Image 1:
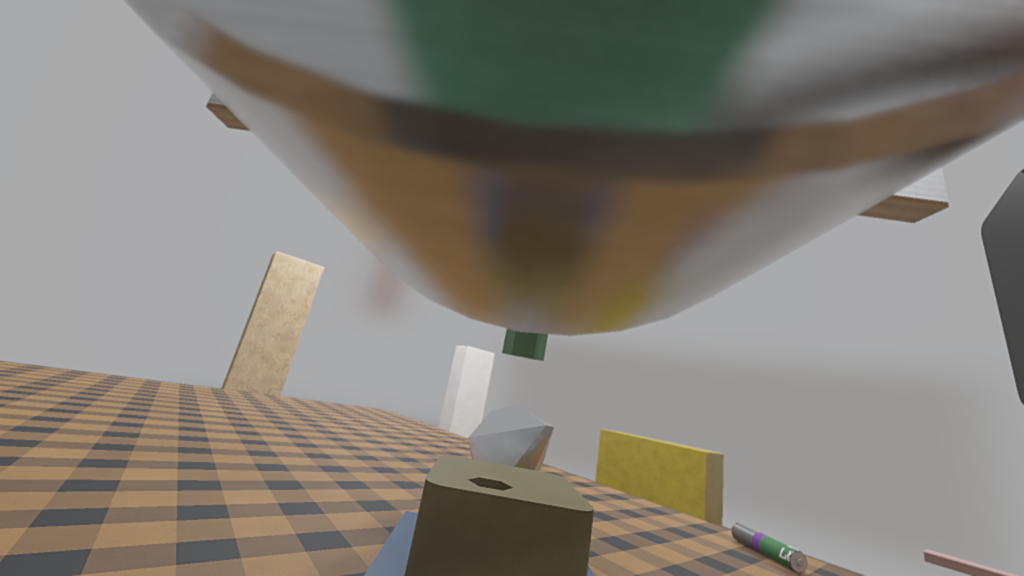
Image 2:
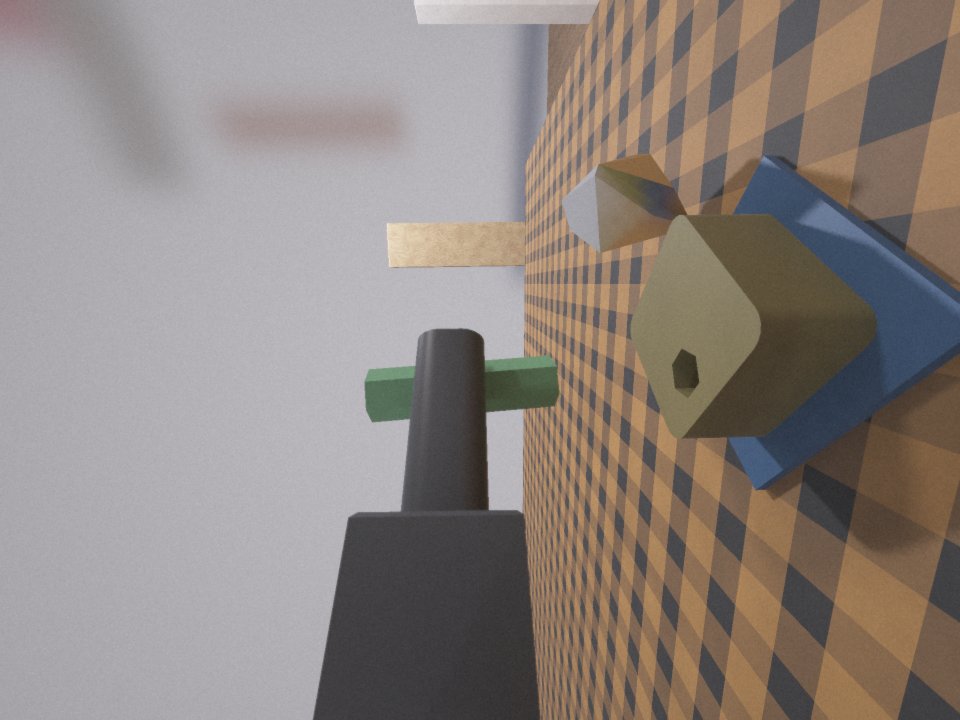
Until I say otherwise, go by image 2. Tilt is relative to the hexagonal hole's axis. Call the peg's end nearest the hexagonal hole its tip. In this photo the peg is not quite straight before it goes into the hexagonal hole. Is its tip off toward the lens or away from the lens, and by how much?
Away from the lens, 3.2°

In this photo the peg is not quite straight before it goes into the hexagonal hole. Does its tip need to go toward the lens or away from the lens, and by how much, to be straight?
Toward the lens, 3.2°

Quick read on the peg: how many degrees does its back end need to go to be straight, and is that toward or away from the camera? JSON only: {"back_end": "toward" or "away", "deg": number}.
{"back_end": "away", "deg": 3.2}

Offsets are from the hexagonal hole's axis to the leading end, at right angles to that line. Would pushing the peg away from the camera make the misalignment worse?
No

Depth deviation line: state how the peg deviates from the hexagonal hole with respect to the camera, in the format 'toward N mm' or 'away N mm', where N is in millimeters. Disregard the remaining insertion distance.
toward 5.3 mm

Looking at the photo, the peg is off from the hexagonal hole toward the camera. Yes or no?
Yes

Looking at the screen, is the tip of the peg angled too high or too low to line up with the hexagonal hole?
Too high

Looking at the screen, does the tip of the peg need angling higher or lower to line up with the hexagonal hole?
Lower

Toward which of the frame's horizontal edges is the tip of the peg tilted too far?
Toward the top edge

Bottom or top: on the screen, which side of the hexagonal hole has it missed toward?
bottom

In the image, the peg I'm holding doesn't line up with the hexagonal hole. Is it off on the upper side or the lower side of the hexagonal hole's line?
lower
